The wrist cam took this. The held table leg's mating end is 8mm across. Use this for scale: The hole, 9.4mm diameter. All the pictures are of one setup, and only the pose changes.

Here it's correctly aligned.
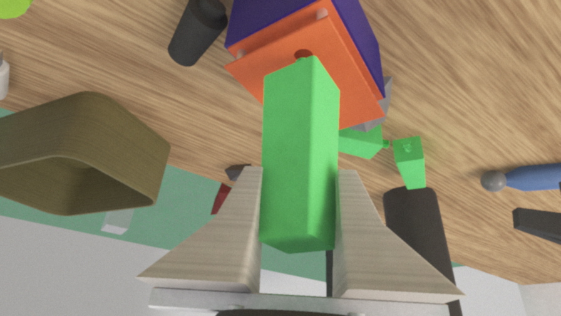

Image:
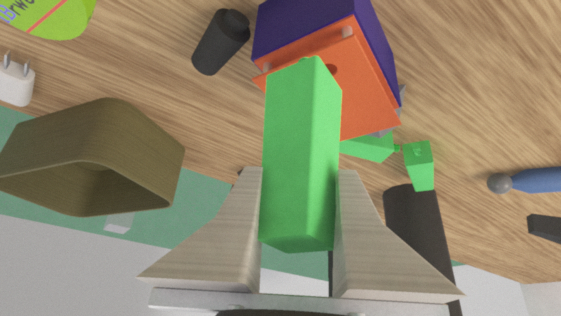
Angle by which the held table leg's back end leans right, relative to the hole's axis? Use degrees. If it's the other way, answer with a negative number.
-1
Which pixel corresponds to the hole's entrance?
[328, 70]
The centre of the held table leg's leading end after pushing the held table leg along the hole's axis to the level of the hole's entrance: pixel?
[306, 53]

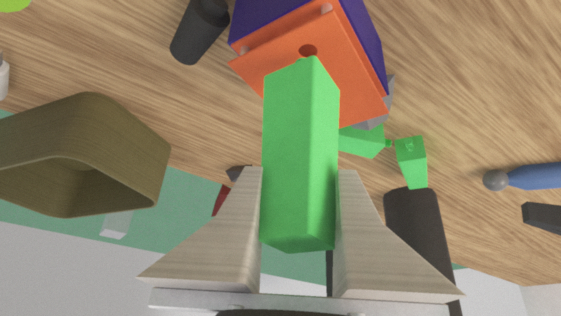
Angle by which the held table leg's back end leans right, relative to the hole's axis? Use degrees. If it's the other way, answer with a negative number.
0
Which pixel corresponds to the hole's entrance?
[307, 52]
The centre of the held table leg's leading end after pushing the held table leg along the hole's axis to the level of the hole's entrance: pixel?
[303, 55]

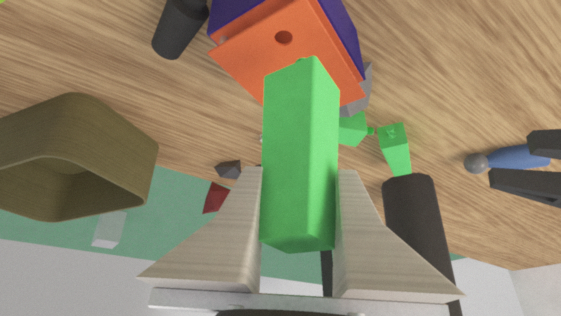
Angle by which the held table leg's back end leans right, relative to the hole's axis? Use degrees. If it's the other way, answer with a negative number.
-4
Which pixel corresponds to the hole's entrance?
[283, 38]
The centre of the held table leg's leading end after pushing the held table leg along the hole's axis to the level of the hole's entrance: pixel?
[301, 39]

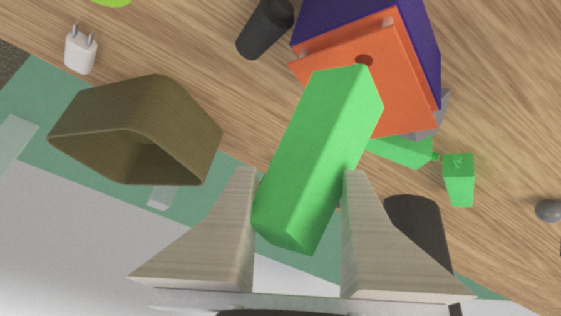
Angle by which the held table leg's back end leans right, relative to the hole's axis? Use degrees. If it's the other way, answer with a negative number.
-12
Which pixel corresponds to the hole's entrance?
[363, 61]
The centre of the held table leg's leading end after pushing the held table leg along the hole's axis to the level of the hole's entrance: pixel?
[361, 48]

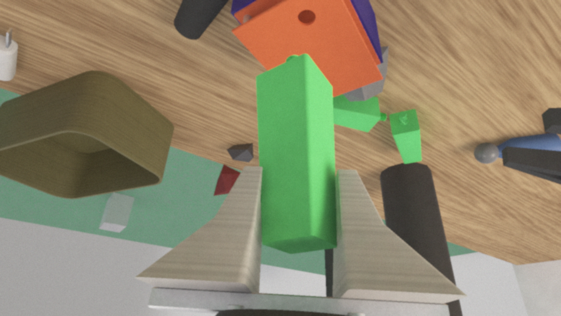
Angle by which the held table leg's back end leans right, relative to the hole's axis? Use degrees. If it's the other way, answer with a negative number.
+2
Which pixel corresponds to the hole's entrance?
[306, 17]
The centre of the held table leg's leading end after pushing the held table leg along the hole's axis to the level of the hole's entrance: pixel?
[294, 18]

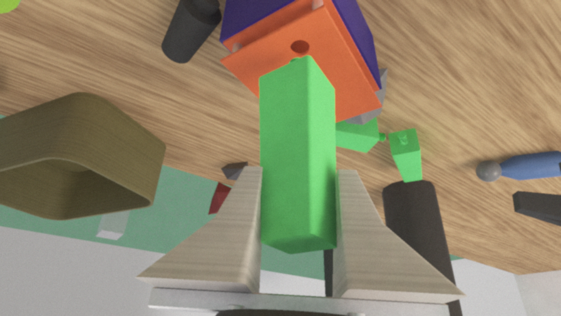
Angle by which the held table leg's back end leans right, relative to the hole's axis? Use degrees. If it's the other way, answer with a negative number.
0
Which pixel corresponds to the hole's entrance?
[299, 47]
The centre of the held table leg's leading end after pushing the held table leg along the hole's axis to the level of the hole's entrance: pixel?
[297, 51]

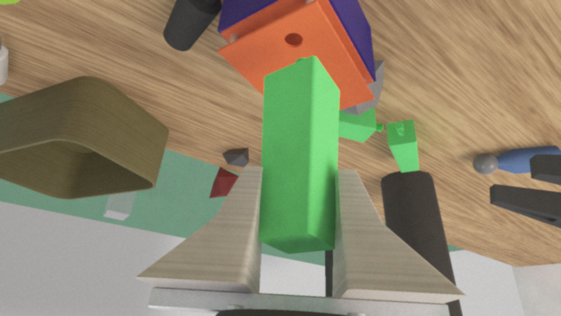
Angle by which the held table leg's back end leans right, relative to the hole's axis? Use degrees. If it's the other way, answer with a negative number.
0
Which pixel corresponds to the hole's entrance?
[293, 40]
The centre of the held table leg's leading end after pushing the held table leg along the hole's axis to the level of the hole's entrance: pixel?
[303, 40]
